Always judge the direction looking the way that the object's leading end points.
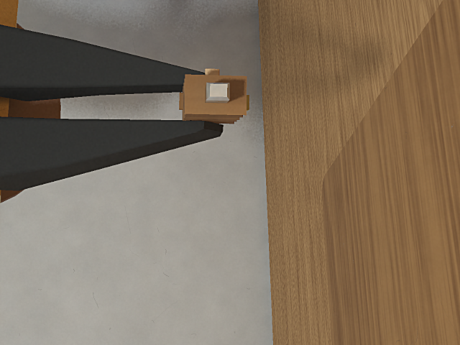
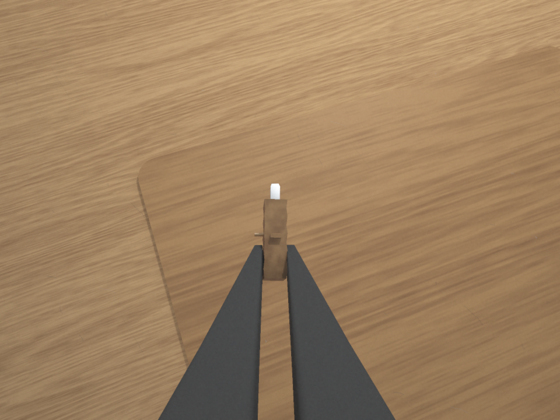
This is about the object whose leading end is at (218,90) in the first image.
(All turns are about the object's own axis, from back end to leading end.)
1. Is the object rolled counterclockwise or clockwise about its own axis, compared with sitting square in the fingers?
clockwise
